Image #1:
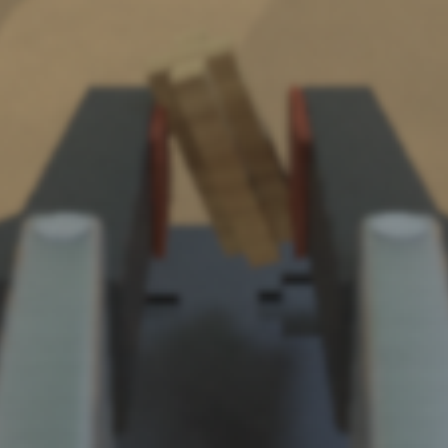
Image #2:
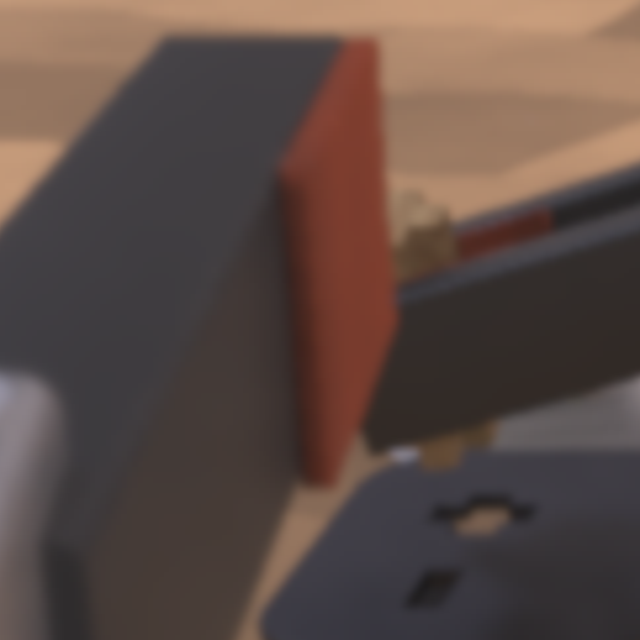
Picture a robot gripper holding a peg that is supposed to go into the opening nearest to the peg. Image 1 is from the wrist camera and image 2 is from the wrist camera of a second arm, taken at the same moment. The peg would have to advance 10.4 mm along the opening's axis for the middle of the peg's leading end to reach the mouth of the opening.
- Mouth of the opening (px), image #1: (300, 303)
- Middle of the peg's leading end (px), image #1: (265, 238)
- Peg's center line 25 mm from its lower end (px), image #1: (199, 81)
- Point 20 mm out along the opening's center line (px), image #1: (302, 189)
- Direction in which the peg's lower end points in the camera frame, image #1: [0.33, 0.77, 0.54]
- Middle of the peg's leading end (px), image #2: (449, 438)
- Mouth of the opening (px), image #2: (481, 512)
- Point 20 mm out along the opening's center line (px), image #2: (468, 341)
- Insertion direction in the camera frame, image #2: [0.04, 0.96, 0.27]
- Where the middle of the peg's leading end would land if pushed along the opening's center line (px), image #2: (456, 528)
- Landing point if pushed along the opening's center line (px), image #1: (265, 295)
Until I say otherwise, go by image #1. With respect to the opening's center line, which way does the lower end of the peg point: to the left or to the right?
Right
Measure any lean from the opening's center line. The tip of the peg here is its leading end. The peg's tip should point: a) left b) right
a
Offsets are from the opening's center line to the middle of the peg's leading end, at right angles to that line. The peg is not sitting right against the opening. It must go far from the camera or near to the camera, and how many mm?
Near to the camera, by 1.6 mm.
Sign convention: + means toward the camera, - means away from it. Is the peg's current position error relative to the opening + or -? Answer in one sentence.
The error is -.
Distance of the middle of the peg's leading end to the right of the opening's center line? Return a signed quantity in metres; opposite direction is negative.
-0.0047
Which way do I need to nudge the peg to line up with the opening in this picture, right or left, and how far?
Right, 4.7 mm
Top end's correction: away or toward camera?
toward
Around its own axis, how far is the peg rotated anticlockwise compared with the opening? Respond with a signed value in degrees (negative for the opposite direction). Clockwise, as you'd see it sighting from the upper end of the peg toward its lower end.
1
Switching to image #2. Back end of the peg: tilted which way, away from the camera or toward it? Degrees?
Toward the camera, 16°
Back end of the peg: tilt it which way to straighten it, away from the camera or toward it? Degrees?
Away from the camera, 16°
